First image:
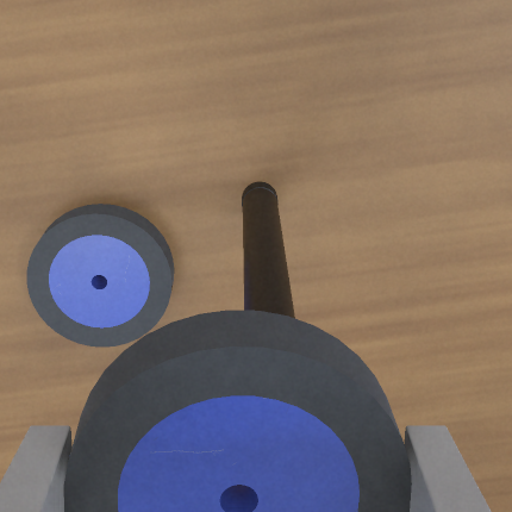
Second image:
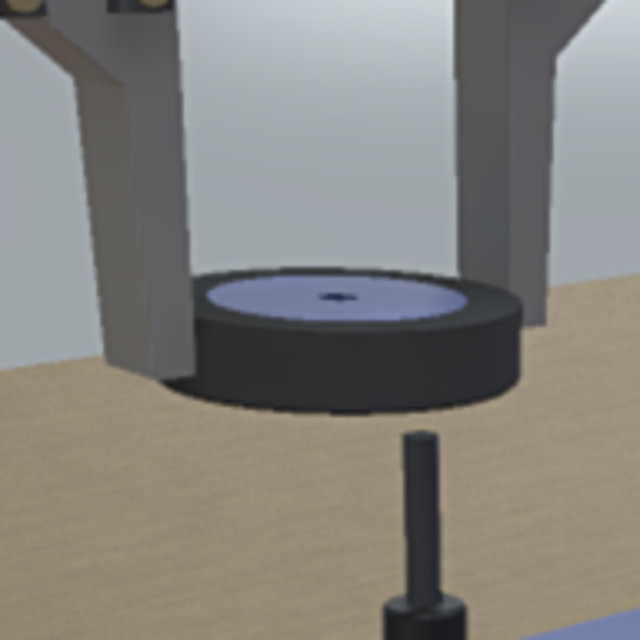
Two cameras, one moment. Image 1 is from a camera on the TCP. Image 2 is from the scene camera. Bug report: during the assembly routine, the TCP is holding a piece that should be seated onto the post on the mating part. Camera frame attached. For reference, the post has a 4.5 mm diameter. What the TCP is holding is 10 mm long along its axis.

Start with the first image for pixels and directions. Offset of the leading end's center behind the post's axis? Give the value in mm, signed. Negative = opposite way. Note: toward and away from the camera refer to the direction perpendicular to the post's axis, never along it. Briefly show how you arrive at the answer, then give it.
The first image: leading end at (236, 449), post at (281, 464)
The second image: leading end at (337, 378), post at (420, 434)
Let g be the gap along the axis, d the offset away from the first image's camera, and s the offset to the right in the first image
s ≈ -6.4 mm
In the first image it looks -2.3 mm out along the axis: 0.61 g + 0.79 d + 0.03 s = -2.3
In the second image it looks 6.9 mm out along the axis: 0.97 g - 0.18 d + 0.13 s = 6.9
Solving: g = 6.5 mm, d = -7.7 mm
=> -7.7
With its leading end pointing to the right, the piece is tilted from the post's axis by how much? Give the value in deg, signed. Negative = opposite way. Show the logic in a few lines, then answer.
Leading end at (236, 449)
10 mm back along its center line: (239, 502)
If it were straight, that would be at (236, 500)
The difference has a component of 2.5 px to the right
At about 7.96 px/mm, that's 2.5 / 7.96 = 0.3 mm
Its rear end leans asin(0.3 / 10) = 2° that way, so its leading end points to the left
=> -2
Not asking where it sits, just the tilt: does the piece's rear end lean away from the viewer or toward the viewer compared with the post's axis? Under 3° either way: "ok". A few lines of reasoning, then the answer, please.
If it were straight, the piece would be seen about 37° from end-on
It's seen about 38° from end-on
Its rear end leans 38 - 37 = 1° away from the viewer, so its leading end points toward the viewer
=> ok
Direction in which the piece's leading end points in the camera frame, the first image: [-0.03, -0.28, 0.96]
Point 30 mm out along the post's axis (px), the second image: (414, 184)
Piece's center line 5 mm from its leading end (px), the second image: (337, 337)
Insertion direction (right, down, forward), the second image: [-0.01, 0.96, 0.28]
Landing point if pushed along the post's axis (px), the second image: (338, 431)
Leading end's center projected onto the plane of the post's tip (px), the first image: (236, 421)
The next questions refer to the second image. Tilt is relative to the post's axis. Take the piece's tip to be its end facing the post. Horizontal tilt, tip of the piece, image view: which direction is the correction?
Right
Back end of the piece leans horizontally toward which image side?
Right
